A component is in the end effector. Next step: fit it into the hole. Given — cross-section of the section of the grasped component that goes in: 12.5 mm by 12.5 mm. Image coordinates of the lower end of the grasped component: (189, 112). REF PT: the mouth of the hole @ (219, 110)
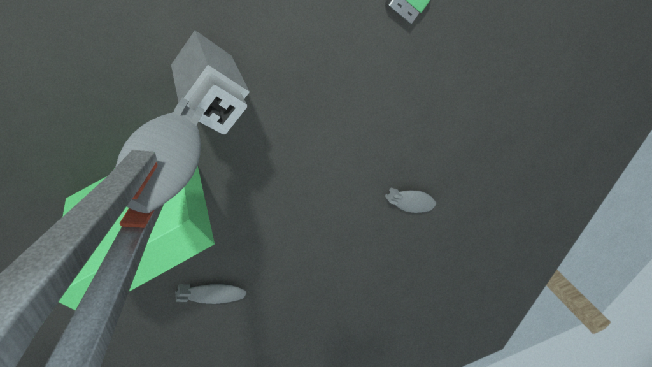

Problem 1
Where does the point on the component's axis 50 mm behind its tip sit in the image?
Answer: (156, 165)
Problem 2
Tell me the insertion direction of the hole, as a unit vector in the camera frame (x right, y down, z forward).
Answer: [-0.36, -0.61, 0.70]
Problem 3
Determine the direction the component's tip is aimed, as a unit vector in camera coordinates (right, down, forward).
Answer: [0.00, -0.61, 0.79]
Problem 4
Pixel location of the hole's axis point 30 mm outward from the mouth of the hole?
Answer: (229, 139)
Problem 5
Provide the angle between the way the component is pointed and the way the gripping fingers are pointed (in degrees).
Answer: 0°
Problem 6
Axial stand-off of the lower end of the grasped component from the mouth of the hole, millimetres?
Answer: 4 mm
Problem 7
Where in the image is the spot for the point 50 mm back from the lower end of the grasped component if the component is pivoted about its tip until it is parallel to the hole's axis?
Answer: (202, 166)
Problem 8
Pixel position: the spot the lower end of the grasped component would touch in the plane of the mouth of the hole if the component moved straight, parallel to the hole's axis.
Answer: (188, 108)
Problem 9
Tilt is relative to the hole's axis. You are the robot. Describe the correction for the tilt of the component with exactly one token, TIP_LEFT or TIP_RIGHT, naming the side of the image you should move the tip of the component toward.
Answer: TIP_LEFT
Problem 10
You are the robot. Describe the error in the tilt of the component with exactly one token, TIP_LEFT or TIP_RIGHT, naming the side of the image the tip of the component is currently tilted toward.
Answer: TIP_RIGHT
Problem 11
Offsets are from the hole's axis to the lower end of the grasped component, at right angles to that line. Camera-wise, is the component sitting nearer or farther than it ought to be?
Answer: nearer
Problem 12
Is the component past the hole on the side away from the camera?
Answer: No
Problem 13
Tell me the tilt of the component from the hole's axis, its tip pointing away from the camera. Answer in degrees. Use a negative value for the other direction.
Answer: 5
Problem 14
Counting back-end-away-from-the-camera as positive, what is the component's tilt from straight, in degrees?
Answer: -5 degrees
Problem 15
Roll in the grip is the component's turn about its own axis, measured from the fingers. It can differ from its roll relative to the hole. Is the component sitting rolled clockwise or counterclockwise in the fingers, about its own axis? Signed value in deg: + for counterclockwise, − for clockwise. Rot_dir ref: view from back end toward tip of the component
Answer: -29
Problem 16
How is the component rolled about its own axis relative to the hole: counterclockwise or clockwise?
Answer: Counterclockwise
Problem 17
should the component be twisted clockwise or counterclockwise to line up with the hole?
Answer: clockwise
